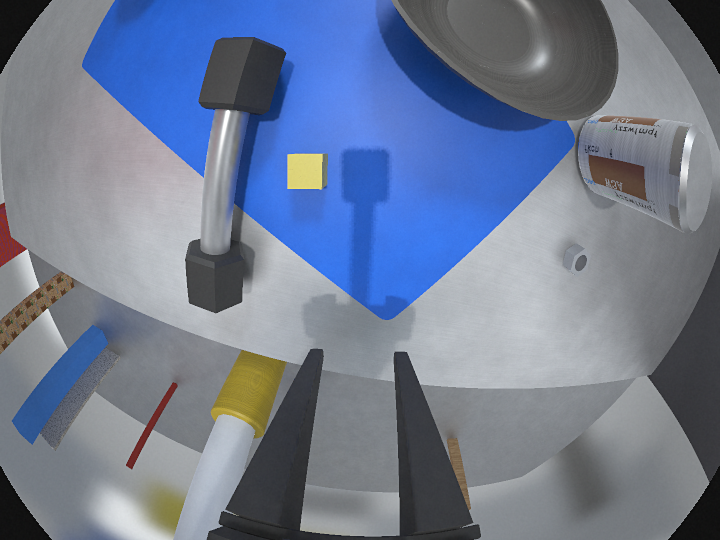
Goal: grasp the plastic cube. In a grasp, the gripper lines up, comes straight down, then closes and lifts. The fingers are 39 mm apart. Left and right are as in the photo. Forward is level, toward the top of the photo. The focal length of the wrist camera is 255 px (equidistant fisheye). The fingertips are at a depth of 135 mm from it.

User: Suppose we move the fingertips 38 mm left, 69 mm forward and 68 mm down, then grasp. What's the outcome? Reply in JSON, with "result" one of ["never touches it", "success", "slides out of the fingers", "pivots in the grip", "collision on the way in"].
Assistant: {"result": "never touches it"}
